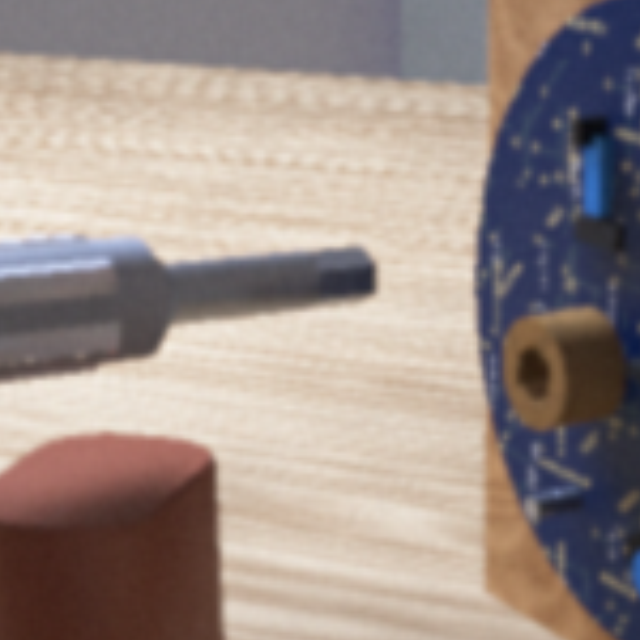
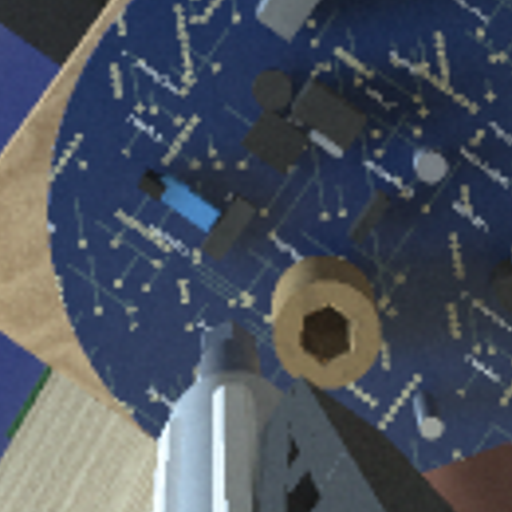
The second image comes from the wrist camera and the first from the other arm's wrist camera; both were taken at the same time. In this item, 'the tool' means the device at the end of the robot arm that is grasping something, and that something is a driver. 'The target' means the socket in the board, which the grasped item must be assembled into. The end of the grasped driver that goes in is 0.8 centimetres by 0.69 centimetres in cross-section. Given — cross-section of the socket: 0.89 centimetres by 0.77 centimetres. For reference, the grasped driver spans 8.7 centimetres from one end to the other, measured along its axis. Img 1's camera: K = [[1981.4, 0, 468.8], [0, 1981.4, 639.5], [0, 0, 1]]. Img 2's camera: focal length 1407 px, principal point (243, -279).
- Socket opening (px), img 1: (533, 374)
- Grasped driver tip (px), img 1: (364, 274)
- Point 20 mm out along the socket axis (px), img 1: (413, 395)
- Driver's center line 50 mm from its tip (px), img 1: (26, 309)
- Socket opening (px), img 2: (327, 335)
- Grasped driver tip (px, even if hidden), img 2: (228, 349)
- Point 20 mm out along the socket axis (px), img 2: (335, 398)
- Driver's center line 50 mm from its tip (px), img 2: (236, 499)
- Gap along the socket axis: 27.2 mm
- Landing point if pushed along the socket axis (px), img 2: (230, 269)
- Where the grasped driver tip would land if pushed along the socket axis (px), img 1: (533, 250)
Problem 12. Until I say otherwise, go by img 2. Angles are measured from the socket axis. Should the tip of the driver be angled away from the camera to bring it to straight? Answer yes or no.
no
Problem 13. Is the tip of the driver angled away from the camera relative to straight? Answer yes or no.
yes
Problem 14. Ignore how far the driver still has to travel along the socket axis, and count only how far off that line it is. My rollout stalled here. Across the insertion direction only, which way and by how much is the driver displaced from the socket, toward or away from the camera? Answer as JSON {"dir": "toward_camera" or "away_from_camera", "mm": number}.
{"dir": "toward_camera", "mm": 10.9}
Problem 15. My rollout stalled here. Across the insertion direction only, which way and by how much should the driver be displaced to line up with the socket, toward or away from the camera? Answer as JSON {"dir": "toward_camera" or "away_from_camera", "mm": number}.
{"dir": "away_from_camera", "mm": 10.9}
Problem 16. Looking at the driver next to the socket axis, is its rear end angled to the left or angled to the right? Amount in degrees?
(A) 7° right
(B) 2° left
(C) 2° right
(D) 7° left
C
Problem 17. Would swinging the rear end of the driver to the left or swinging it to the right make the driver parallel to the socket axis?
Left
